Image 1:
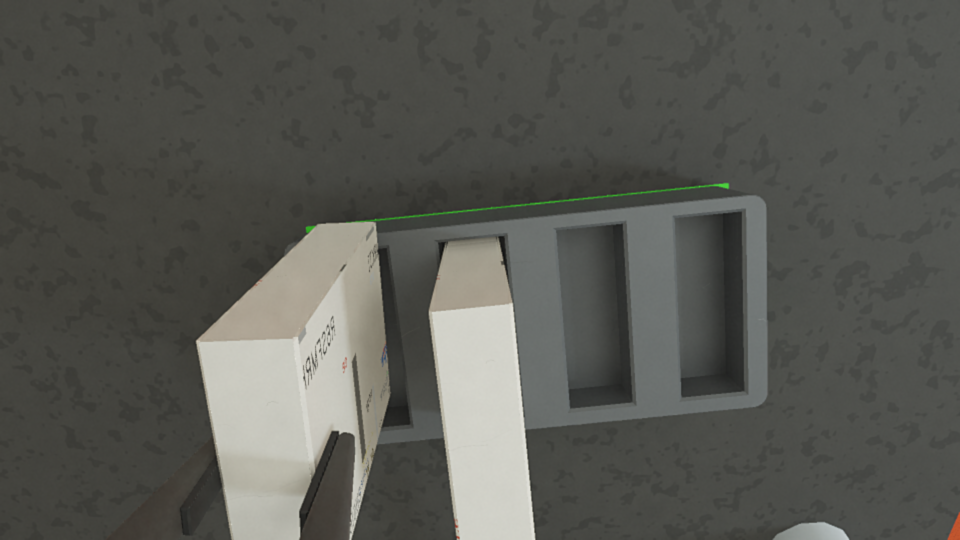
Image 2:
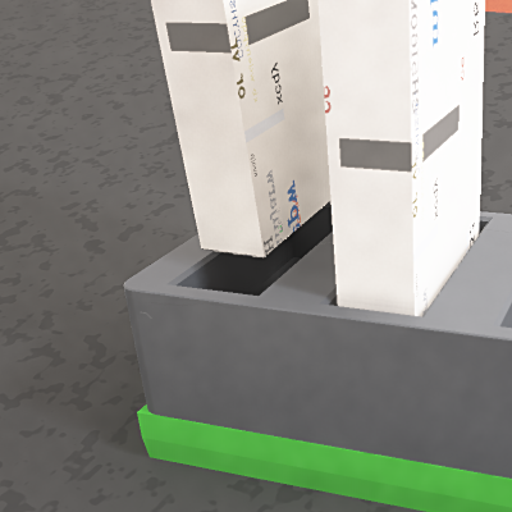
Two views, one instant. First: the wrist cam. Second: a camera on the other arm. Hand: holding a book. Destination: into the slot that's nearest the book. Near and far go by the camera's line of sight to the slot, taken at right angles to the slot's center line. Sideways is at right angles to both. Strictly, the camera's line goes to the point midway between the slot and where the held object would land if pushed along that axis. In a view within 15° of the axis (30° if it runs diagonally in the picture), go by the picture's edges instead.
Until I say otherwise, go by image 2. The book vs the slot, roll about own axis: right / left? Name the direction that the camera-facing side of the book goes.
Left

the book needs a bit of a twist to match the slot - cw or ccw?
ccw

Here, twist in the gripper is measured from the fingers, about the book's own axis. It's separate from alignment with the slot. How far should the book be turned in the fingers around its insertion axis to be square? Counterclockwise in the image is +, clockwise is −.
-4°

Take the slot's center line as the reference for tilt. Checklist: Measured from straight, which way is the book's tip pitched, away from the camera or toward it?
The tip is pitched 4° away from the camera.

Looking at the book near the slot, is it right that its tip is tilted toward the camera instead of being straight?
No

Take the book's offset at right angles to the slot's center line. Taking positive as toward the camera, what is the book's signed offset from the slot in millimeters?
-15 mm

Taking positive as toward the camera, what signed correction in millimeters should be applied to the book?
+15 mm

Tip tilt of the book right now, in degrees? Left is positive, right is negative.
-3°

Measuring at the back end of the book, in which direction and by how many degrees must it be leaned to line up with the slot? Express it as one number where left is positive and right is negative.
-3°

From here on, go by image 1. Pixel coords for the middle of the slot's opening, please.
(366, 343)

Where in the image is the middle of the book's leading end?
(355, 311)

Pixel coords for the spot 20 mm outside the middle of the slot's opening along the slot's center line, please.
(358, 358)

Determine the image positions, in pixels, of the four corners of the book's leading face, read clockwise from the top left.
(320, 225), (373, 223), (388, 391), (339, 393)

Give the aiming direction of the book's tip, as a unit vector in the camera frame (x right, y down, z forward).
[-0.01, -0.30, 0.96]

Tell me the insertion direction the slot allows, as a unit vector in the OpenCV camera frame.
[-0.01, -0.22, 0.98]

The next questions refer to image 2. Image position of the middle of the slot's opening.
(274, 240)

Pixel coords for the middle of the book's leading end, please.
(290, 208)

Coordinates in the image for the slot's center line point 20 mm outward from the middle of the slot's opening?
(269, 184)

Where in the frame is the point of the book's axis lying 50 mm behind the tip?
(271, 67)

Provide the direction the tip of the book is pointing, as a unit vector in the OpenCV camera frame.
[0.06, 0.85, 0.53]

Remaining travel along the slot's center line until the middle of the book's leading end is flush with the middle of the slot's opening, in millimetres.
6 mm

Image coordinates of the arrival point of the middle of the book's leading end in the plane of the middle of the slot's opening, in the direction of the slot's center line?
(291, 224)

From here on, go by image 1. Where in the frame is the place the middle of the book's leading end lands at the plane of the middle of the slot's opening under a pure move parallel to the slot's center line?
(358, 307)
